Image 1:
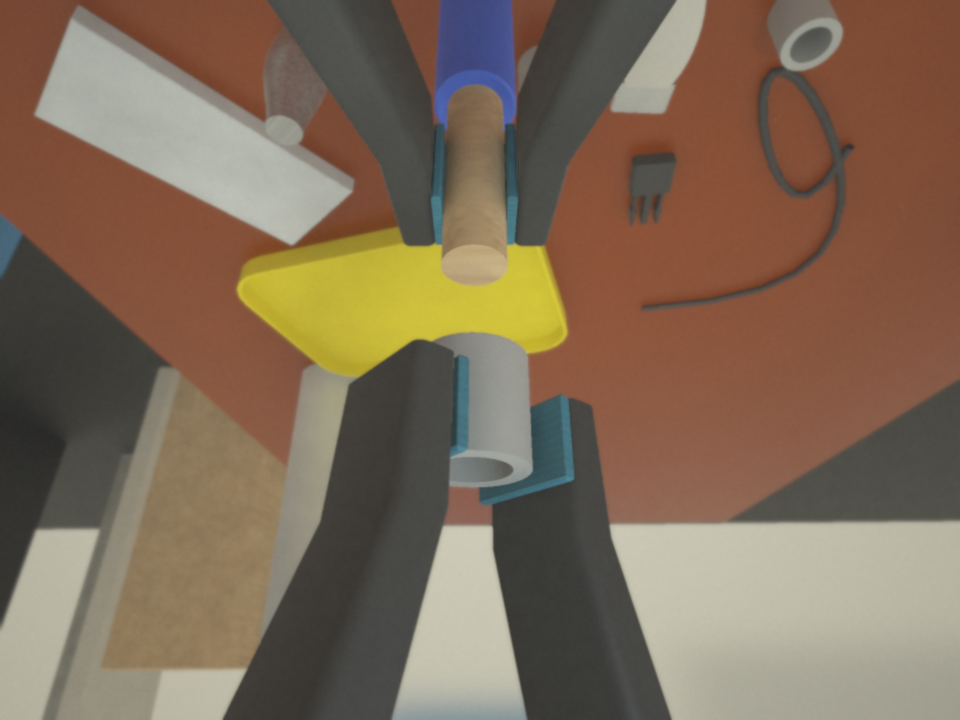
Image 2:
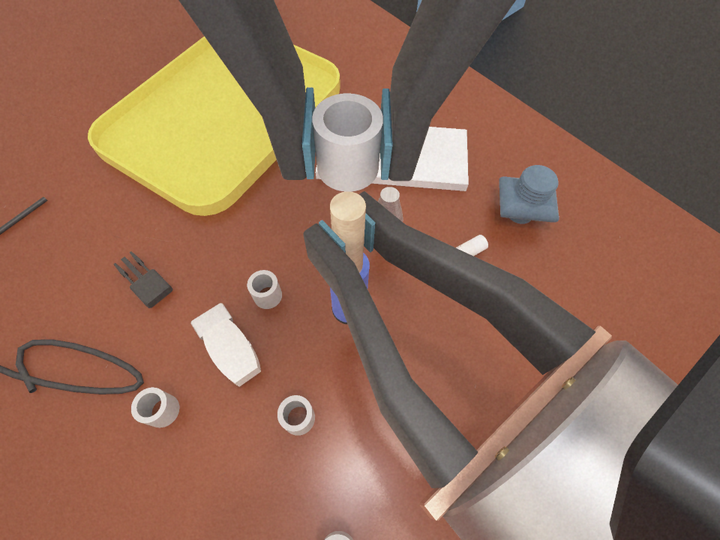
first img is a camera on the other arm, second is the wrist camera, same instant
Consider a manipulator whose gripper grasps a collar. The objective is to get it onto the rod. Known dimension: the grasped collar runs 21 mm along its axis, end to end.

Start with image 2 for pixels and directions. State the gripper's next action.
It's lined up and straight, so push it straight on.
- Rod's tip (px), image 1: (474, 266)
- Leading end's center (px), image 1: (473, 359)
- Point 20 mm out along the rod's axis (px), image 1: (473, 351)
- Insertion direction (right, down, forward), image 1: [0.00, -0.88, 0.47]
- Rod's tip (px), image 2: (347, 205)
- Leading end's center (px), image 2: (348, 167)
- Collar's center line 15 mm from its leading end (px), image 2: (347, 134)
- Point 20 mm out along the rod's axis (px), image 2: (347, 170)
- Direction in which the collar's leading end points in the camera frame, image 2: [-0.02, 0.45, 0.89]
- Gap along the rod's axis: 22 mm
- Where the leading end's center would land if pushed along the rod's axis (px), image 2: (348, 206)
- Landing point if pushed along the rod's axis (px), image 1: (473, 265)
